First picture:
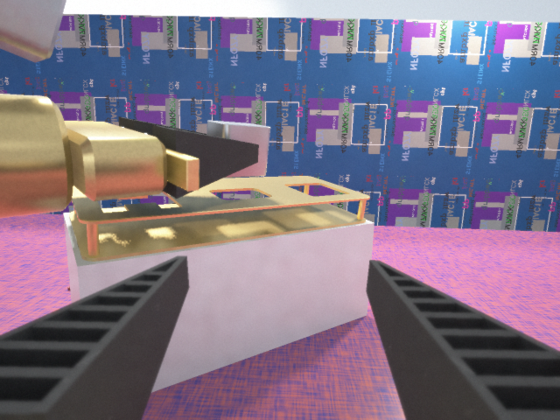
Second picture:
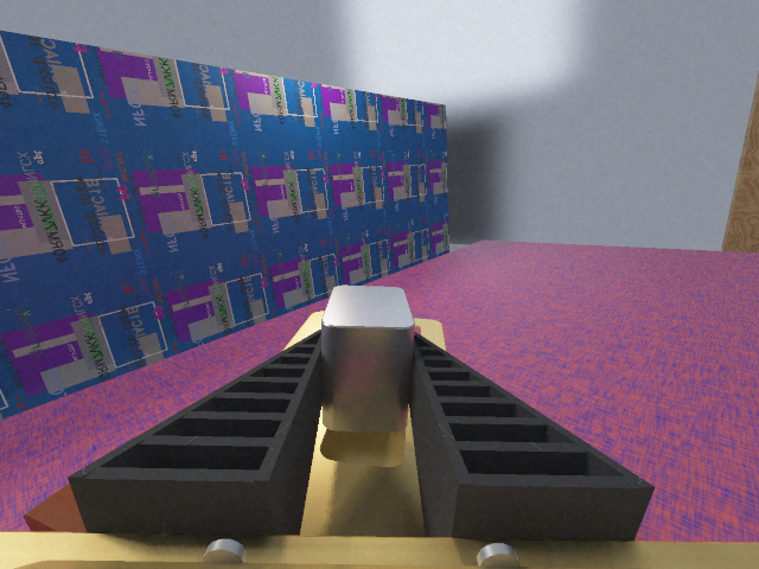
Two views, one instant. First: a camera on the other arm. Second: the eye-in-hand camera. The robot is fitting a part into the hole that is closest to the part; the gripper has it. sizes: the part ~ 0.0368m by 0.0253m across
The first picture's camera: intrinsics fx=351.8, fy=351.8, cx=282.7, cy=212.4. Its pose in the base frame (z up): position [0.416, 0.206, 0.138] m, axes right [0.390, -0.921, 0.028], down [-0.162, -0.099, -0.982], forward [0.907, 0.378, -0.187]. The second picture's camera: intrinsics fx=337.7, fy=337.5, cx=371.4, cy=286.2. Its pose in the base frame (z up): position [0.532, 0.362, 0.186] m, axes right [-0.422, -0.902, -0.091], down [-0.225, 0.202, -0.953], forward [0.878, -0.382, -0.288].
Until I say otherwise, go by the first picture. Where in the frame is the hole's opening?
(240, 193)

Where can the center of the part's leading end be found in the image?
(235, 172)

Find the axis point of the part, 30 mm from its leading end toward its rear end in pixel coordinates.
(239, 127)

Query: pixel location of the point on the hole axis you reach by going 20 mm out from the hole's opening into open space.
(242, 165)

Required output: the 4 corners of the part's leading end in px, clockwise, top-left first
(202, 169), (246, 168), (268, 175), (222, 177)

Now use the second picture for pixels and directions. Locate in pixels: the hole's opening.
(367, 421)

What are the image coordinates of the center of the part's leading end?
(365, 394)

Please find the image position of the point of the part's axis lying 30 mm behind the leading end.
(368, 310)

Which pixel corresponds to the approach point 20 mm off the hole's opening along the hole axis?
(369, 372)

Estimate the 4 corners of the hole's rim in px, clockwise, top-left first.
(342, 386), (407, 392), (403, 469), (315, 458)

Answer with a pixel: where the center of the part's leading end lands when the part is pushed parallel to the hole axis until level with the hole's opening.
(364, 429)

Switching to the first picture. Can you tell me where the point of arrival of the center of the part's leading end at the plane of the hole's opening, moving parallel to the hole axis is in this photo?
(234, 193)

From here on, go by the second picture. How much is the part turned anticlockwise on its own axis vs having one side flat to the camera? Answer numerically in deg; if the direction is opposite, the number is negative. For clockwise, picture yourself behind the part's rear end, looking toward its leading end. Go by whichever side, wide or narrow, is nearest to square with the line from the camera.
+0.3

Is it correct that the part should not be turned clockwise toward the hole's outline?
No

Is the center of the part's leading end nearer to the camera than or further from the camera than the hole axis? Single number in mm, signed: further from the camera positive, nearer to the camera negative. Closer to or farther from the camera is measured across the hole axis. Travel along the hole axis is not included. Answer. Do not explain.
-4.4

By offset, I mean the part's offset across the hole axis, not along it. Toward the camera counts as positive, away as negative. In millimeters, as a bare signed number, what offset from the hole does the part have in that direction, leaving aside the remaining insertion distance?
4.4

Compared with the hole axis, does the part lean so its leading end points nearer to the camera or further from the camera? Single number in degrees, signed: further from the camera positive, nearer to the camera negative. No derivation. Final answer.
-0.8
